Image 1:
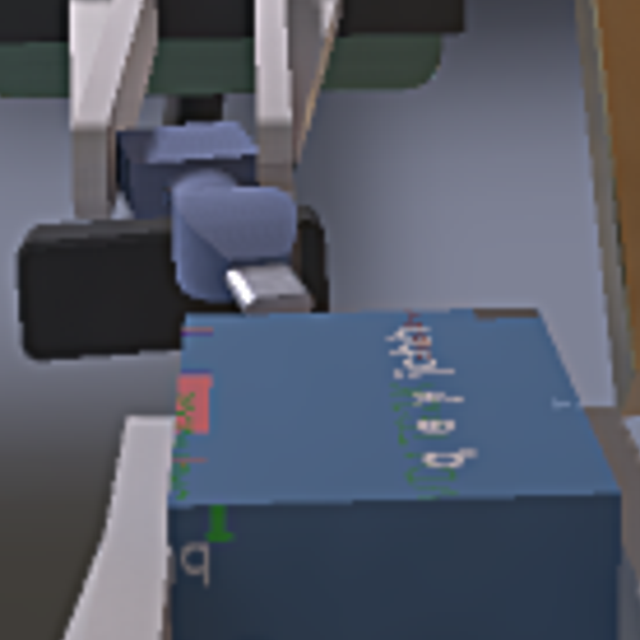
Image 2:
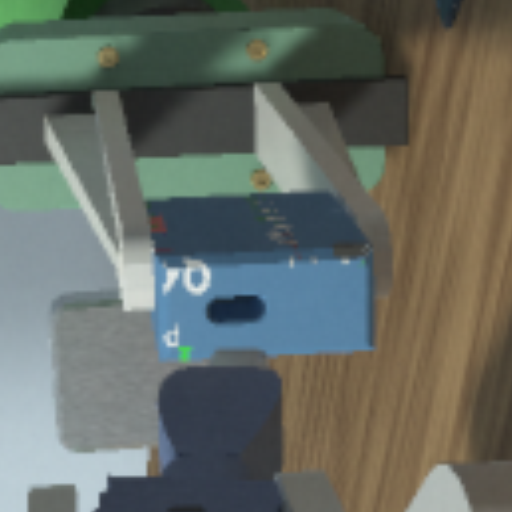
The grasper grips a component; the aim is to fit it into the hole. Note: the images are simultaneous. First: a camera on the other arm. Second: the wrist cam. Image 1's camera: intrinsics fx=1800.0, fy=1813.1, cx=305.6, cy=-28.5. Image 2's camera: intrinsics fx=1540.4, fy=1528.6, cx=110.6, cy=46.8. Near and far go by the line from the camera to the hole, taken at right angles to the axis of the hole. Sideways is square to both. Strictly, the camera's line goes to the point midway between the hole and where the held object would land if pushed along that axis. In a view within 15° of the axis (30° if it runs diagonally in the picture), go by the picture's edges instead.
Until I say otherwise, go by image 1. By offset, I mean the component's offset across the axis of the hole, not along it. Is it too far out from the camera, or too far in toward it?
Too far out from the camera, 1 mm.

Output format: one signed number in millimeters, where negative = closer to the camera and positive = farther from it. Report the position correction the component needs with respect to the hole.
-1

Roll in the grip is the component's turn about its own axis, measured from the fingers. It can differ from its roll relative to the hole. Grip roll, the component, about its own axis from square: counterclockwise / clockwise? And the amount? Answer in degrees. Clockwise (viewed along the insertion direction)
0°

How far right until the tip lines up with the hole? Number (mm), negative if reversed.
3
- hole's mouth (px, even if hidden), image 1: [312, 389]
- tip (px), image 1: [279, 307]
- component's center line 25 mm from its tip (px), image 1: [231, 234]
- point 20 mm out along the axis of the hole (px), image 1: [305, 309]
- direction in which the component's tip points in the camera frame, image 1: [0.24, 0.16, -0.96]
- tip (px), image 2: [239, 358]
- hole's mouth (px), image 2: [236, 309]
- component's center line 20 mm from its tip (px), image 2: [223, 417]
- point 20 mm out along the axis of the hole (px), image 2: [255, 356]
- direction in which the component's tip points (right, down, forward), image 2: [0.17, -0.13, 0.98]
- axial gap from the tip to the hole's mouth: 25 mm
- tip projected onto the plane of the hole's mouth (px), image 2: [218, 300]
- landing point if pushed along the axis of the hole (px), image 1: [284, 406]
